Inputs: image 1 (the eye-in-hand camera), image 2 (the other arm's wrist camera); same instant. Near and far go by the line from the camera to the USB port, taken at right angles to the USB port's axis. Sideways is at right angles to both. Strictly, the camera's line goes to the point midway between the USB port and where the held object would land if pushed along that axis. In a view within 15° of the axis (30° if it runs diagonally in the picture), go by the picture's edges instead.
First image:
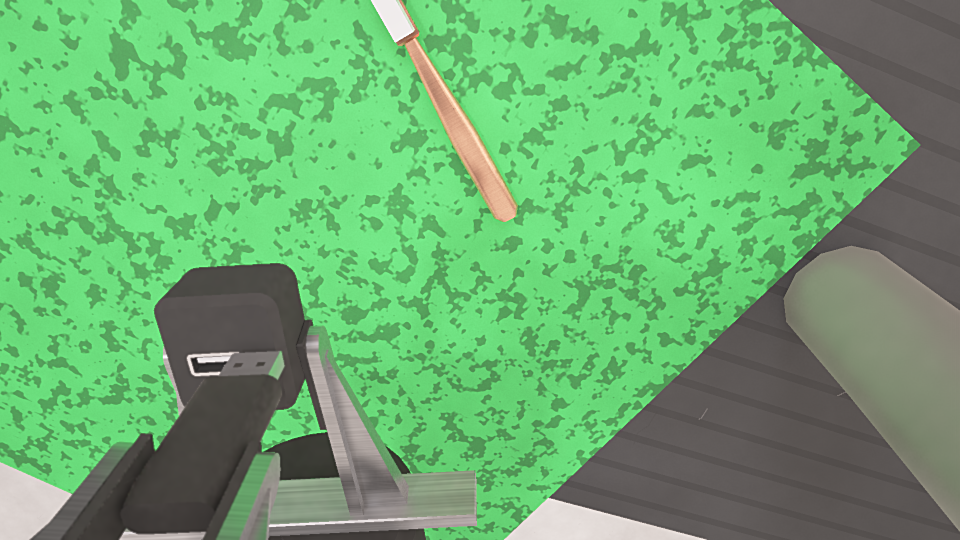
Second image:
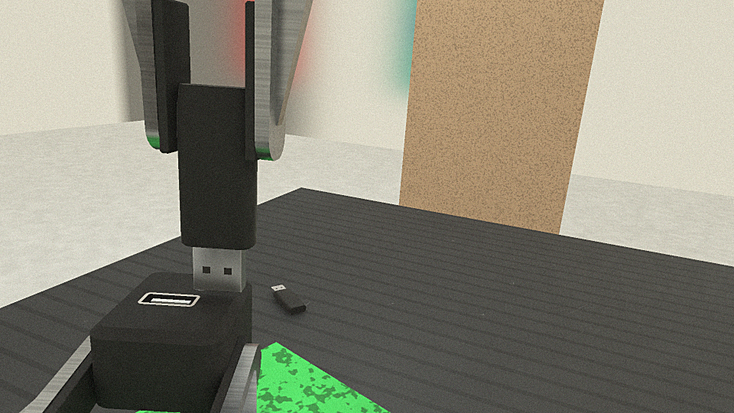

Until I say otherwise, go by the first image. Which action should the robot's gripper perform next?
Move the held flash drive 8 mm left and 9 mm away from the camera. Then push it straight in.
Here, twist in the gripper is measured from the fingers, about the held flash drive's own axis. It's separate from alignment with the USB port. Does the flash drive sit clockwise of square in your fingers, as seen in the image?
No
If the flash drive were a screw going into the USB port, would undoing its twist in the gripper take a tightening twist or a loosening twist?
It would take a tightening twist of 9 degrees.
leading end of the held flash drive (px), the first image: [258, 359]
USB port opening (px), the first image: [216, 364]
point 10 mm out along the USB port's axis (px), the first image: [200, 387]
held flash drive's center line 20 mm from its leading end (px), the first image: [230, 410]
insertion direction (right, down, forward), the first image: [-0.01, -0.42, 0.91]
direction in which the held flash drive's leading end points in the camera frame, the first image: [-0.01, -0.42, 0.91]
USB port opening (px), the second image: [169, 299]
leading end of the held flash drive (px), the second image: [220, 287]
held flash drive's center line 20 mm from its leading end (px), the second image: [219, 212]
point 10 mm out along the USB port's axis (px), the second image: [167, 262]
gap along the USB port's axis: 3 mm
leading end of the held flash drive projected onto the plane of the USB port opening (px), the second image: [220, 298]
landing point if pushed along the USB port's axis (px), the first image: [262, 353]
